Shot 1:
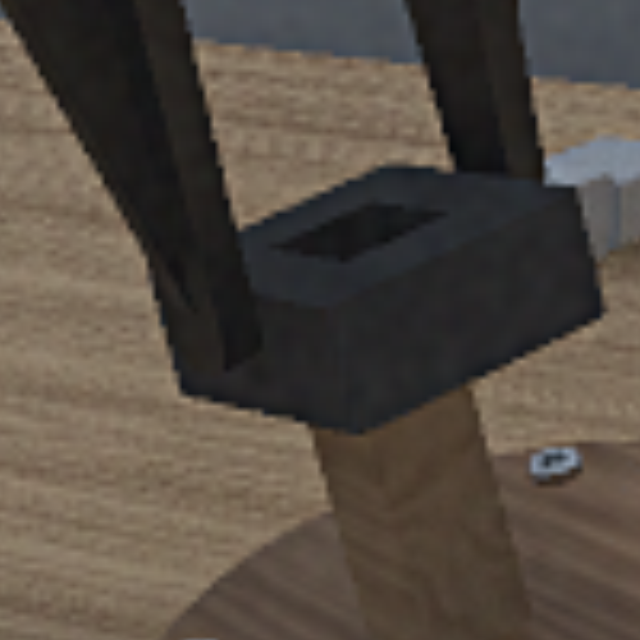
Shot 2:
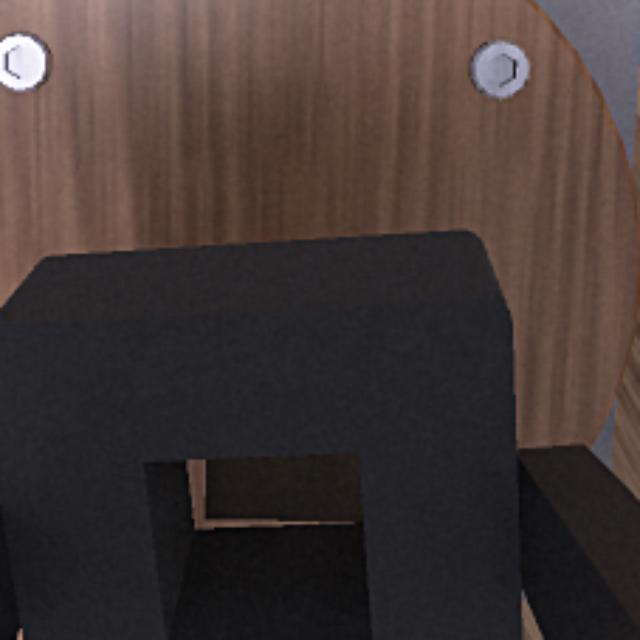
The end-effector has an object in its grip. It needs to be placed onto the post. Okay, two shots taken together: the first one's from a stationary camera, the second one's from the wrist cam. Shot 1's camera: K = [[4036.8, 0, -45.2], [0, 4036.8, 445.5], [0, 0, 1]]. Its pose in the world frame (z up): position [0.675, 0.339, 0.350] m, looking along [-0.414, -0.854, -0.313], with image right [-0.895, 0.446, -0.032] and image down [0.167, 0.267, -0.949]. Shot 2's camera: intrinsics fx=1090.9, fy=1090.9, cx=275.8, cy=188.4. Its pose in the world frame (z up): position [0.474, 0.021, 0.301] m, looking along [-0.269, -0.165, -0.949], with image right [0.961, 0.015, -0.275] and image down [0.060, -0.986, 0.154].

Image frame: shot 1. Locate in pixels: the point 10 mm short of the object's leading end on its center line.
[368, 269]
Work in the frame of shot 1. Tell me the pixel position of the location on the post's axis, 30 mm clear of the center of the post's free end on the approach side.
[314, 137]
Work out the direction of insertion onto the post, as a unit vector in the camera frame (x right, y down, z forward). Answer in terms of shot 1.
[0.29, 0.86, 0.42]
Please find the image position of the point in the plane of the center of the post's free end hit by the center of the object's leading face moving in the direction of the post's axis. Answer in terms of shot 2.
[273, 429]
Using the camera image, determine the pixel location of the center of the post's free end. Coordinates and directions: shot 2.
[286, 444]
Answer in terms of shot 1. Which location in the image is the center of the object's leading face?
[390, 355]
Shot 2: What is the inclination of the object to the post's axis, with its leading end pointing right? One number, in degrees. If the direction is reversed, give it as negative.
4
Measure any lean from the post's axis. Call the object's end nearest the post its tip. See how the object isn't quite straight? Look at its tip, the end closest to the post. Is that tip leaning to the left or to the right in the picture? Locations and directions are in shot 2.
Right
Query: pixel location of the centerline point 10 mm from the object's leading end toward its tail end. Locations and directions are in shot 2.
[264, 516]
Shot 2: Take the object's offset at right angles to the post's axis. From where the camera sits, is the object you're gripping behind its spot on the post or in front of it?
In front
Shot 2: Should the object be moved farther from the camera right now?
Yes
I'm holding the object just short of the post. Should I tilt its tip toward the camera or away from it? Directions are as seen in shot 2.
Away from the camera.
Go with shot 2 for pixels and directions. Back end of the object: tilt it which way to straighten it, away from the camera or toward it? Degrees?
Toward the camera, 6°
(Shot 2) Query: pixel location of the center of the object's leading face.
[273, 446]
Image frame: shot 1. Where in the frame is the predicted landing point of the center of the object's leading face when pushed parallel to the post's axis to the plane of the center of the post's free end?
[398, 384]
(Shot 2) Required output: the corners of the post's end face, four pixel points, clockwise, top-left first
[205, 365], [370, 367], [365, 521], [205, 520]
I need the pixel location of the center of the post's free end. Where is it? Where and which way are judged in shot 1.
[383, 385]
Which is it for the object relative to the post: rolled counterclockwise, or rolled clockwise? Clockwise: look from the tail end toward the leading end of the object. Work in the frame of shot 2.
counterclockwise
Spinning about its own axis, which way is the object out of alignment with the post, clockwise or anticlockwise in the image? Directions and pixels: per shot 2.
It's out anticlockwise.
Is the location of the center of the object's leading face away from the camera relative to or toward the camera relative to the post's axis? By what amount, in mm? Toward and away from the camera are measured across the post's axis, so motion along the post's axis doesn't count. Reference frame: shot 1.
toward, 1 mm
